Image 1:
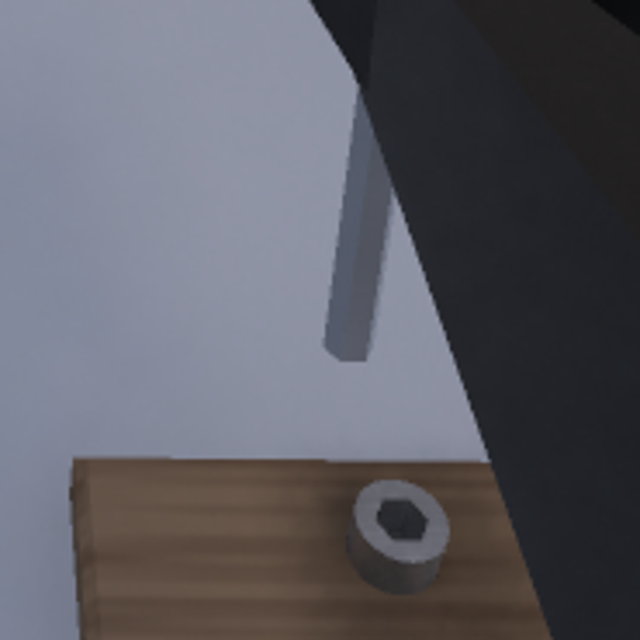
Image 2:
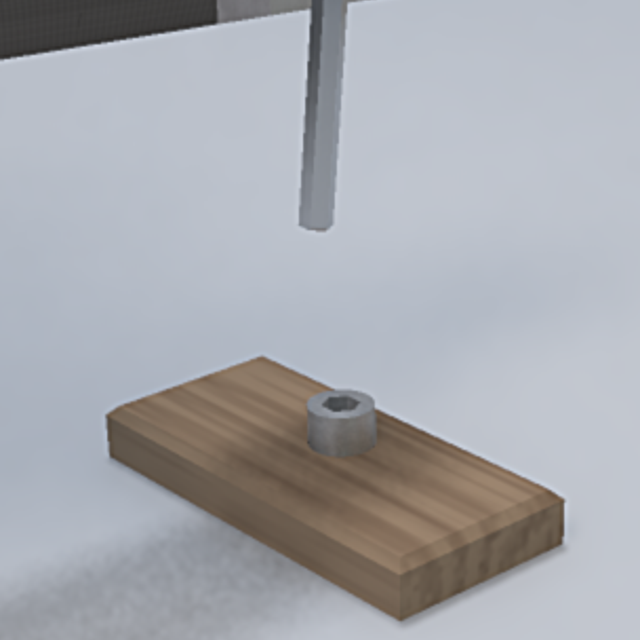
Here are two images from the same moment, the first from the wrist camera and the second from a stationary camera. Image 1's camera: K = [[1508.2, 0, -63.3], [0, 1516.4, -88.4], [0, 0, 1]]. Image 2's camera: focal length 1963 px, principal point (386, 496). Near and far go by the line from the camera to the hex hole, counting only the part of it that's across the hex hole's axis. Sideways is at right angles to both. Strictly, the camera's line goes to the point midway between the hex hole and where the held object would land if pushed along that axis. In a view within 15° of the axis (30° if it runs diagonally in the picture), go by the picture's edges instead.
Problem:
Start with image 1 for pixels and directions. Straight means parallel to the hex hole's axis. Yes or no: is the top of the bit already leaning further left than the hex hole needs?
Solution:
yes
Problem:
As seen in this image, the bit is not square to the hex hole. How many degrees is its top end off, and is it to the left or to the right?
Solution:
4 degrees, to the left
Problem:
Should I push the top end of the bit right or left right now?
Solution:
Right
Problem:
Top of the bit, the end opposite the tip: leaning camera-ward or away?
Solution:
Away
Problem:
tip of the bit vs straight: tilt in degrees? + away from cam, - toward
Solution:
-7°
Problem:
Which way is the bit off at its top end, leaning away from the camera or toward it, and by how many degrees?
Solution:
Away from the camera, 7°
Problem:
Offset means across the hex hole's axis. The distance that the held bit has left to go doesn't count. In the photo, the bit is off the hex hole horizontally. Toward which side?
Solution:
The left side
